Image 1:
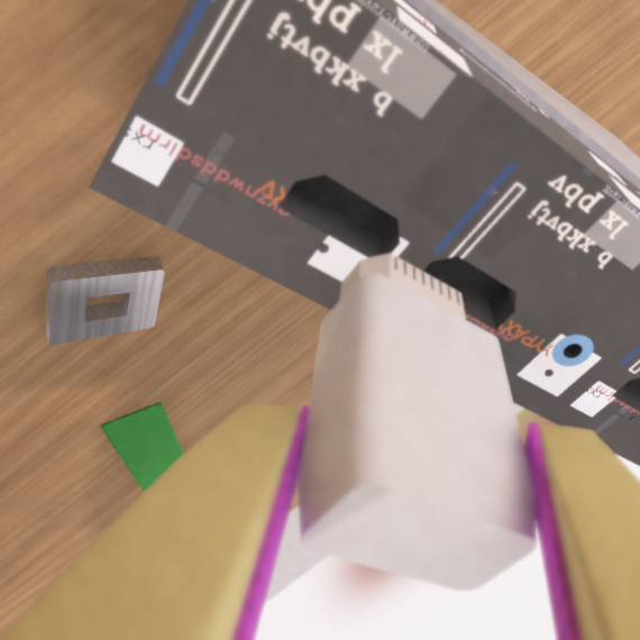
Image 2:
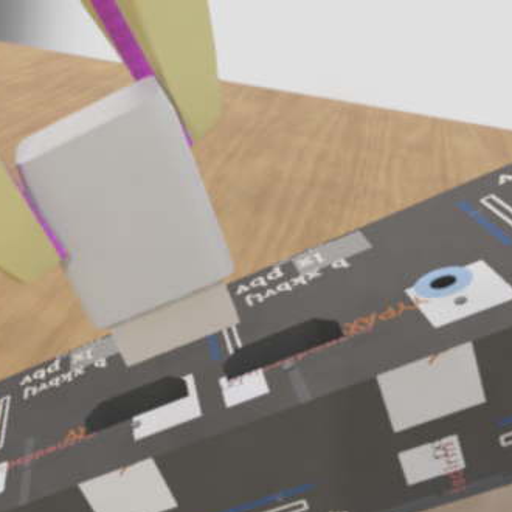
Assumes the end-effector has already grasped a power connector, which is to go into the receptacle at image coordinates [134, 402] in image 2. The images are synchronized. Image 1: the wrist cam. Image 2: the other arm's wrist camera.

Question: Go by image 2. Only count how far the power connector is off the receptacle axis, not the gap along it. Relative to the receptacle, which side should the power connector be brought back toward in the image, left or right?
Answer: Left
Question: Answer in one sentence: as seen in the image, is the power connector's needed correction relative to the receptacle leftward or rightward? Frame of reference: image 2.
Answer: Its needed correction is leftward.
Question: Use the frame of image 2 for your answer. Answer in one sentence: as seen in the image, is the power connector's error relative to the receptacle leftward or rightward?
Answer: Its error is rightward.
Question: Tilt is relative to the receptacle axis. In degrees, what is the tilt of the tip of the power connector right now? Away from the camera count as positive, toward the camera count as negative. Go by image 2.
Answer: +3°
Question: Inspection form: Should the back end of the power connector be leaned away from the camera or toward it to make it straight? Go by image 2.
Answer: The back end should be leaned 3° away from the camera.
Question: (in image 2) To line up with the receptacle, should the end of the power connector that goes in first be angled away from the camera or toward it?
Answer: toward
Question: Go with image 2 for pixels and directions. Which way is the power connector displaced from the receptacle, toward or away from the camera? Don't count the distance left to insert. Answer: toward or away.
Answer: toward
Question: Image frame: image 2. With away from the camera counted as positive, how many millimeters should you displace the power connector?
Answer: 3 mm
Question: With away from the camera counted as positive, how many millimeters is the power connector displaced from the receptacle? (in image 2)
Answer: -3 mm
